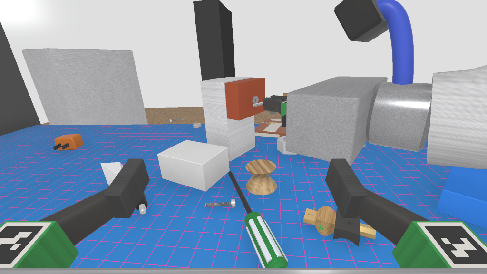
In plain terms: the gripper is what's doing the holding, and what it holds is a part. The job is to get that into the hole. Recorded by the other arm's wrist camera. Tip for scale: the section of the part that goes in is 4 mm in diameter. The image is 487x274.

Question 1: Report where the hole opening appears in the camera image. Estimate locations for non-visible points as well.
(256, 100)
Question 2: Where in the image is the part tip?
(254, 105)
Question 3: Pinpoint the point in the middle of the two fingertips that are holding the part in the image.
(268, 102)
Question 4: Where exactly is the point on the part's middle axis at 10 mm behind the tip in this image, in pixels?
(260, 103)
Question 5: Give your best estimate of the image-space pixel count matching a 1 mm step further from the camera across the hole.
0.4
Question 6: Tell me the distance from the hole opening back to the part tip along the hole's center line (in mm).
0.6 mm
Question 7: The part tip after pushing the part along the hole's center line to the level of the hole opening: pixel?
(253, 105)
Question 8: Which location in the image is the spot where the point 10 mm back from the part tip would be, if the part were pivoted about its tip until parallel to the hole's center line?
(260, 106)
